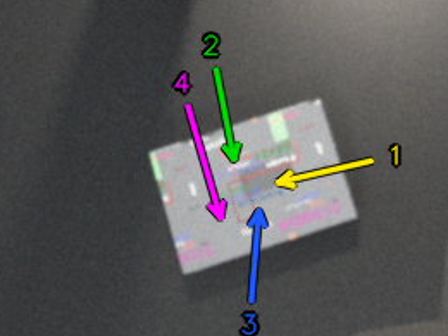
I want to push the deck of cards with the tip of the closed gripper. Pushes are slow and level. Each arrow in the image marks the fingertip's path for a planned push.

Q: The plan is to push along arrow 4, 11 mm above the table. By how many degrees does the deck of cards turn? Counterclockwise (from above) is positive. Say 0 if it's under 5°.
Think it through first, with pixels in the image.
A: The push goes from (187, 106) to (220, 217).
In the image, it goes mostly down.
The center of mass is at (256, 185).
The push's line passes left of the center of mass.
Pushing down, left of the center of mass, turns it counterclockwise.
Answer: 44
